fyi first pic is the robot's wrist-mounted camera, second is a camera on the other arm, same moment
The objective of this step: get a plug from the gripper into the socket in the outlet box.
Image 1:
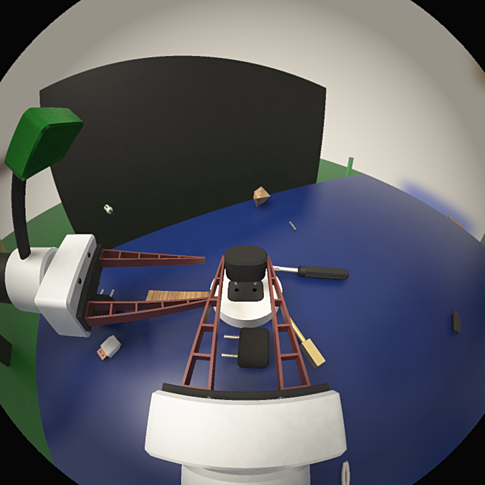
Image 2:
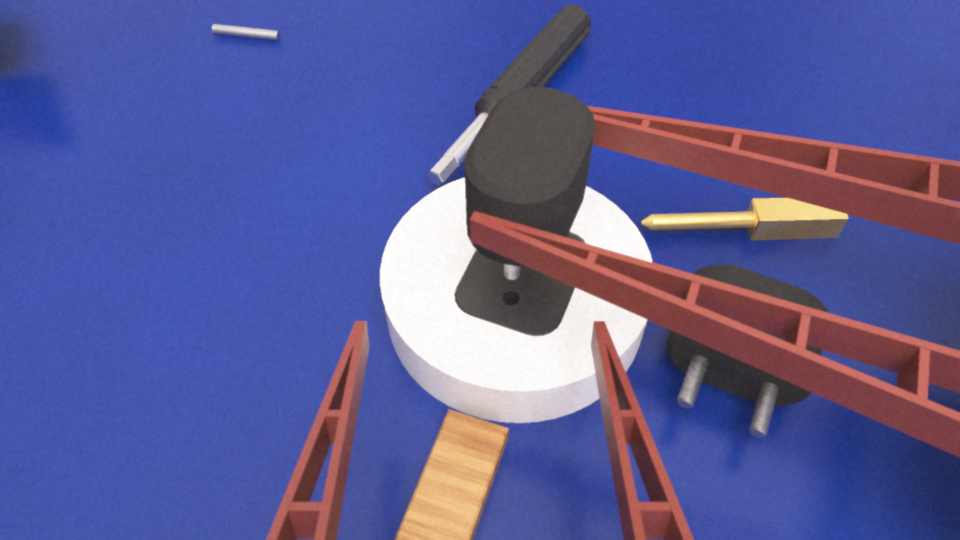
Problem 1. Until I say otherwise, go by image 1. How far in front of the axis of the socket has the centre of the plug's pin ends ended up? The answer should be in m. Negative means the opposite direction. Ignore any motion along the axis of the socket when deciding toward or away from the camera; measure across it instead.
0.0000
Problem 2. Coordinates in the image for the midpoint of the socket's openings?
(245, 289)
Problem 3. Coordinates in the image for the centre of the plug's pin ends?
(245, 283)
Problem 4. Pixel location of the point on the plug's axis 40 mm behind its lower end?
(245, 254)
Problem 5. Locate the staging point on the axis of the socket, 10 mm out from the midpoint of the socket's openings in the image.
(245, 284)
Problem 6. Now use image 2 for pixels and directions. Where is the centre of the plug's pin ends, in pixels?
(524, 248)
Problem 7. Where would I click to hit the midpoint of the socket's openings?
(522, 271)
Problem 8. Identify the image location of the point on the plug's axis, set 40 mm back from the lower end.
(531, 140)
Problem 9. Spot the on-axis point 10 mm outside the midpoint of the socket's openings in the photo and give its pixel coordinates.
(524, 250)
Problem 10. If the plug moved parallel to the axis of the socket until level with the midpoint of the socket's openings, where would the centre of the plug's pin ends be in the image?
(522, 271)
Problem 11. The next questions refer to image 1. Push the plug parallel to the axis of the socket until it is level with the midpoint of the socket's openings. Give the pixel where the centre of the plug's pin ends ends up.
(245, 289)
